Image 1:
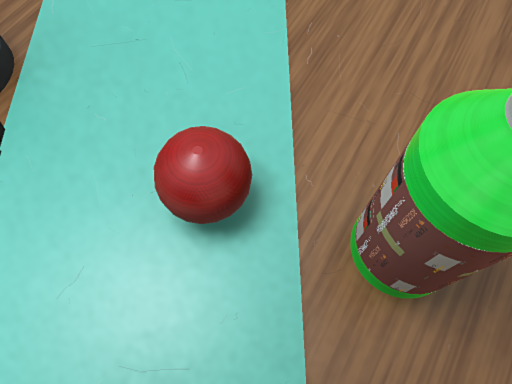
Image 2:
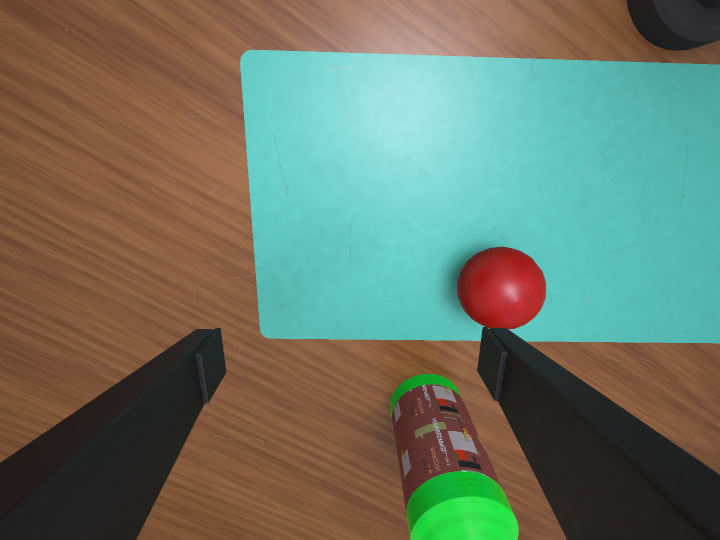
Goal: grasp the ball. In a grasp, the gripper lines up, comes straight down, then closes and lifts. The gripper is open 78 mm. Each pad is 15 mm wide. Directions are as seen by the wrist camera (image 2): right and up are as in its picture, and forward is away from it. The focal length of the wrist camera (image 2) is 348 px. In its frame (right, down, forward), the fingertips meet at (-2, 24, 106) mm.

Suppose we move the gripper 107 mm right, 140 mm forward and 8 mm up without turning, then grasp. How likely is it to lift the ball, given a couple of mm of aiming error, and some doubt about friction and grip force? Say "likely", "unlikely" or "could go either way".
could go either way

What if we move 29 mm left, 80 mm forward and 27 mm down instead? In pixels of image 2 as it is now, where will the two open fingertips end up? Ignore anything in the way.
(229, 365) and (375, 364)

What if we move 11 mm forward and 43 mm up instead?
(237, 213) and (467, 214)
